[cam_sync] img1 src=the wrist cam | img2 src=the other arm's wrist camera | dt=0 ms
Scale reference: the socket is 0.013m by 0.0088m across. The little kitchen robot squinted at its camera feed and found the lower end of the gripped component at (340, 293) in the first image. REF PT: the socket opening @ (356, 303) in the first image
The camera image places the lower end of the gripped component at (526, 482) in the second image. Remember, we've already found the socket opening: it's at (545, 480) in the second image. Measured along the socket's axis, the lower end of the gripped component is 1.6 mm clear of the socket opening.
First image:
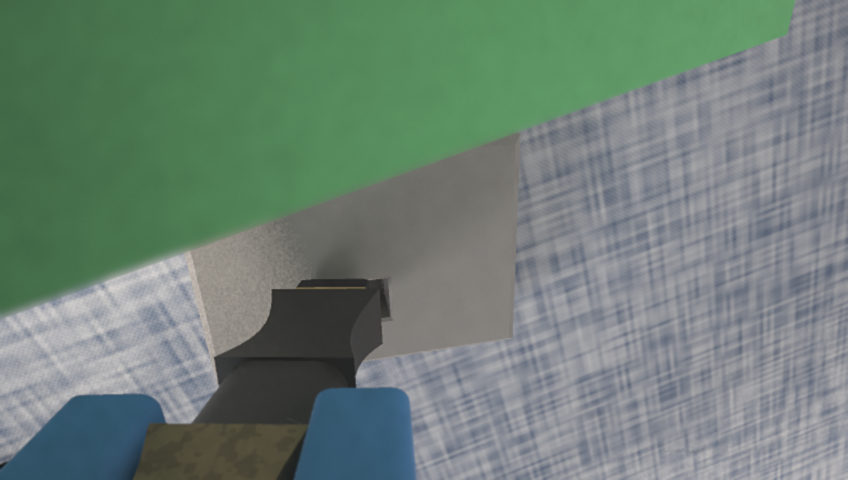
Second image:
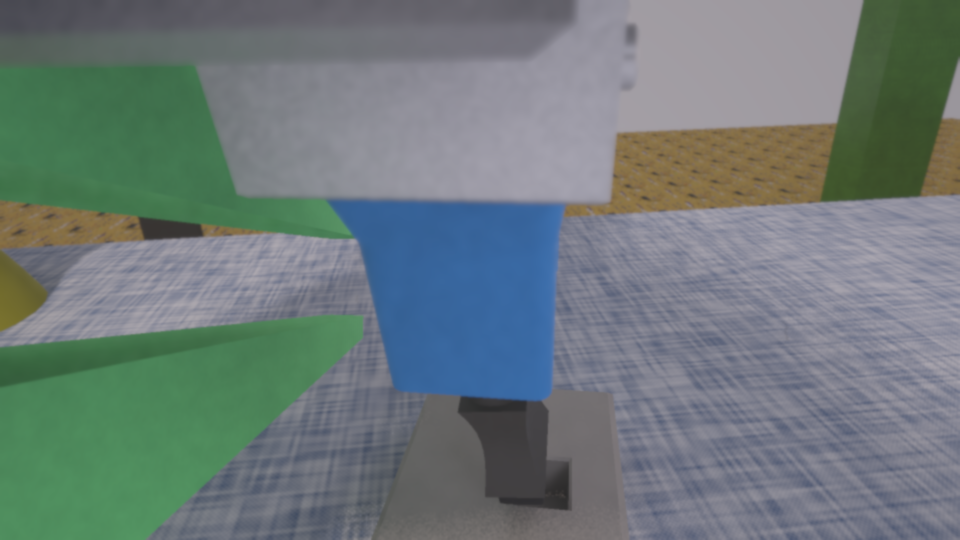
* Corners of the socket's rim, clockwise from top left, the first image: (318, 288), (388, 279), (391, 318), (324, 328)
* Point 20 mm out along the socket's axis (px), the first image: (367, 368)
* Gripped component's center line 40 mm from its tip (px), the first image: (265, 434)
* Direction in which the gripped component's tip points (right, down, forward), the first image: [0.05, -0.30, 0.95]
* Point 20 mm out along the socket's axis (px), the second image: (548, 392)
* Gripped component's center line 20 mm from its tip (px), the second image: (509, 413)
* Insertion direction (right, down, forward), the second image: [0.02, 0.92, 0.40]
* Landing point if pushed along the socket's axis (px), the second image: (526, 489)
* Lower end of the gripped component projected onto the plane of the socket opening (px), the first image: (339, 289)
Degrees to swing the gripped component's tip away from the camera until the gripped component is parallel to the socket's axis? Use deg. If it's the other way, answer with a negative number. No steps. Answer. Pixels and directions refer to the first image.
-8
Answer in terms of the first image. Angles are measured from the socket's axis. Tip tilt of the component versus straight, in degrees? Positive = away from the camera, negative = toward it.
+8°
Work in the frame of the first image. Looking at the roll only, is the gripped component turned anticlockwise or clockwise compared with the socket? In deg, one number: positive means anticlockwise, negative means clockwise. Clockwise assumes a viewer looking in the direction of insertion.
-1
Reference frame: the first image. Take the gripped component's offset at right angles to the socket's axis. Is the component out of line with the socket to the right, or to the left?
left
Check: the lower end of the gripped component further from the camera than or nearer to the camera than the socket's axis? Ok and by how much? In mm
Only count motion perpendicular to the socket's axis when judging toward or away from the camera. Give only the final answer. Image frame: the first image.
Nearer, 4 mm
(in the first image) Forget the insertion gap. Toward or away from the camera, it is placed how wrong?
Too much toward the camera
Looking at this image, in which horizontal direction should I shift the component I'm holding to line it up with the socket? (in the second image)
To the right.
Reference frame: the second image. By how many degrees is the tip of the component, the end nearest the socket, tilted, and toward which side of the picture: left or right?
8° to the right
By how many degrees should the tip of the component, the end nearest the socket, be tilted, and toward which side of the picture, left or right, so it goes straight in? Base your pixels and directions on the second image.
8° to the left
